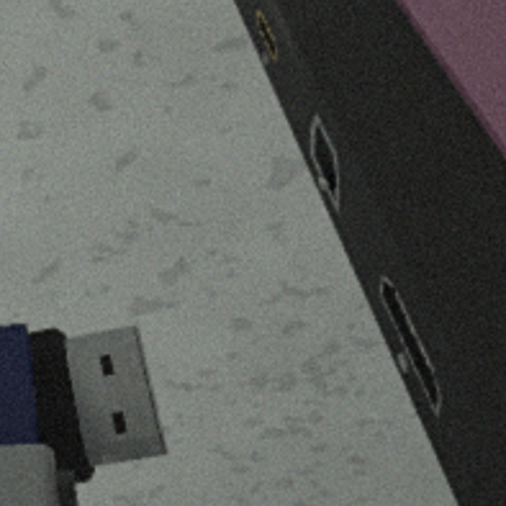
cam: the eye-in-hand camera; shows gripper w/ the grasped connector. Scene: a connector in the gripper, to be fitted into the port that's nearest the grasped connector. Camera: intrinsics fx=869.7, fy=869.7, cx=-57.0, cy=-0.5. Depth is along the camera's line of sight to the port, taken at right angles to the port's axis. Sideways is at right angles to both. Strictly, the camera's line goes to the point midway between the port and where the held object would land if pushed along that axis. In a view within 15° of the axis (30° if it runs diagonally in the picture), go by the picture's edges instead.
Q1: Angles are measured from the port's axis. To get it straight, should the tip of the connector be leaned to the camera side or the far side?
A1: Lean it 6° to the far side.

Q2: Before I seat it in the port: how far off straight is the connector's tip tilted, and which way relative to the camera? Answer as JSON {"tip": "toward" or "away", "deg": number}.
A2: {"tip": "toward", "deg": 6}

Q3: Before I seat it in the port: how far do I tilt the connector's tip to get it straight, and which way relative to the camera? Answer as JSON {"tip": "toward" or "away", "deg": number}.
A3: {"tip": "away", "deg": 6}

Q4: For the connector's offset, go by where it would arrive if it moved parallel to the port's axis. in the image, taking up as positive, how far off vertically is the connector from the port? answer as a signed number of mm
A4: -2 mm

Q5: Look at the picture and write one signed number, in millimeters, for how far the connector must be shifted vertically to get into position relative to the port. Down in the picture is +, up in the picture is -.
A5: -2 mm

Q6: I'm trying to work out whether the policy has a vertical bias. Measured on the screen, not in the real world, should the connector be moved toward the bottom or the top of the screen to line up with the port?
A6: Top

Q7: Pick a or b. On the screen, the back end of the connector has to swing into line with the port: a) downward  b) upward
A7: b
